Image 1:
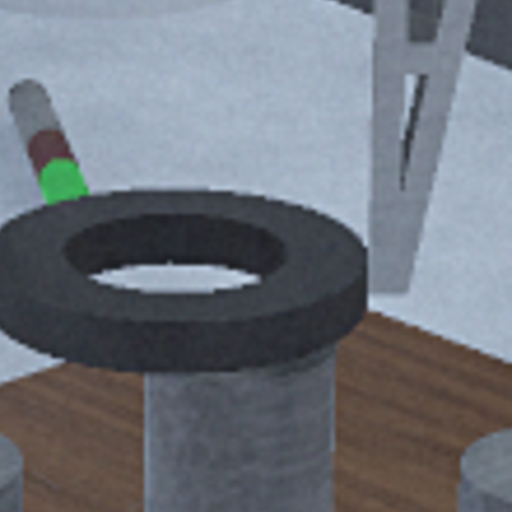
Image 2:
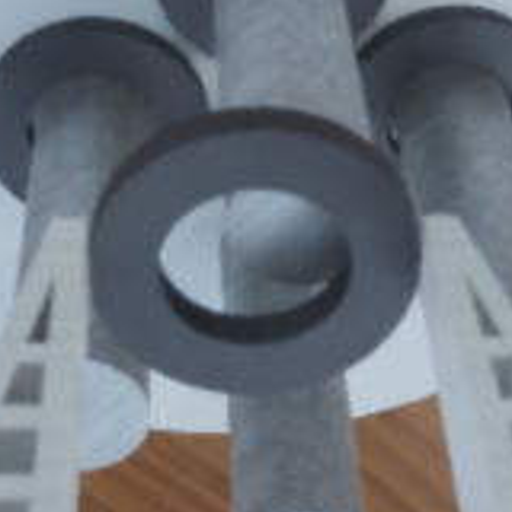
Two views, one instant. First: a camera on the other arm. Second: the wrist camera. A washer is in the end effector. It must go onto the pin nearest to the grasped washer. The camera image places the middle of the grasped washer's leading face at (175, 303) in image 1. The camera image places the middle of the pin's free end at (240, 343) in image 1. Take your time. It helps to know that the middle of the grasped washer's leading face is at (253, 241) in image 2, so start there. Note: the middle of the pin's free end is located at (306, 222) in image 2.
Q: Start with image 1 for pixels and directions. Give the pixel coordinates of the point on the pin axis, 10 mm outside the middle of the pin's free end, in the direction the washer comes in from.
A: (242, 230)
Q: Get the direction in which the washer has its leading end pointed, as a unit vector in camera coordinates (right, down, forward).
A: [-0.03, 0.92, 0.38]
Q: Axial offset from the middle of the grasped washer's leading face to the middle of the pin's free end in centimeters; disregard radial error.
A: 0.3 cm
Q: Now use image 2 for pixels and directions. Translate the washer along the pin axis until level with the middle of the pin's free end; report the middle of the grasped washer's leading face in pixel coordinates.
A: (251, 221)
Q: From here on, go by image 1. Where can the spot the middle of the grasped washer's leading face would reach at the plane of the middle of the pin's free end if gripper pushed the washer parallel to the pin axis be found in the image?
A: (175, 340)
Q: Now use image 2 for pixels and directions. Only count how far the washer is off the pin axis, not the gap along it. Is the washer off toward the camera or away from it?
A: toward
